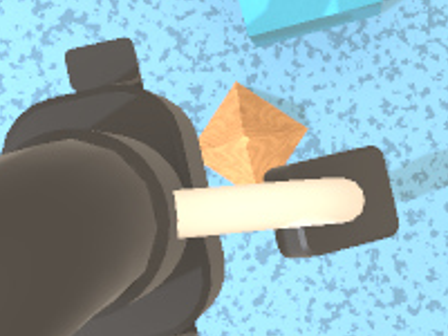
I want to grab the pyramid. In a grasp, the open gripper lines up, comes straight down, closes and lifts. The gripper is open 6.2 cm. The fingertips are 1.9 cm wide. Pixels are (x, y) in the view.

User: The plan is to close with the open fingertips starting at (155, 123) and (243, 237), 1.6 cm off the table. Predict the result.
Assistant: The fingers miss it, and close on air.
